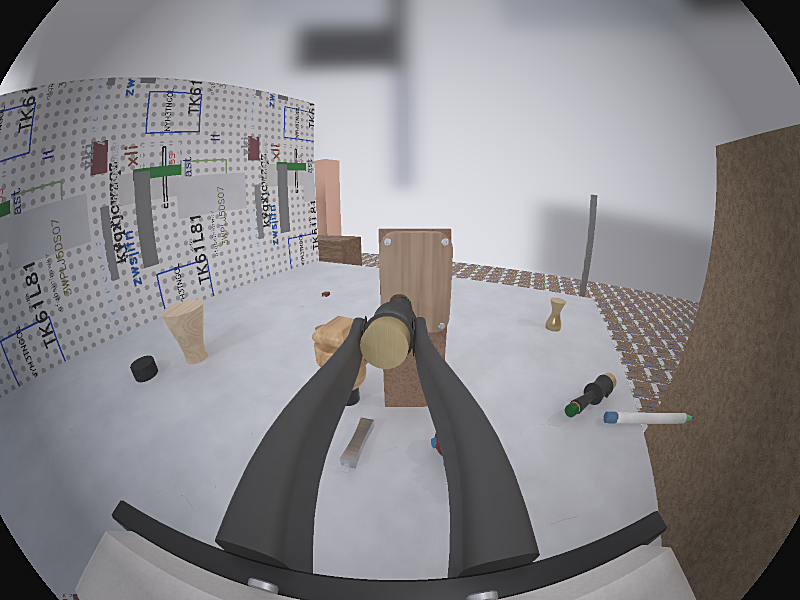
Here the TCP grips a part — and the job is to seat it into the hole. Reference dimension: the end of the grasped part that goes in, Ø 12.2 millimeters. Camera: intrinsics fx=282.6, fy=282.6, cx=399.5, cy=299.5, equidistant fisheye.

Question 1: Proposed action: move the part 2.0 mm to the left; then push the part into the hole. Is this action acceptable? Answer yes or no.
No. Swing the part's tail end 6° to the right and 9° away from the viewer, pivoting on its leading end. Then make that move, and guide it straight in.
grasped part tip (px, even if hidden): (402, 305)
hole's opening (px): (399, 303)
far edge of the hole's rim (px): (399, 313)
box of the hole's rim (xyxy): [389, 294, 409, 312]
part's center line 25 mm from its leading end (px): (398, 314)
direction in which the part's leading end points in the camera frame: [0.10, -0.20, 0.97]
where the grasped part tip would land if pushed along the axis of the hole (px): (402, 303)
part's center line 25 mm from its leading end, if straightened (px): (402, 321)
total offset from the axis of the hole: 2.0 mm
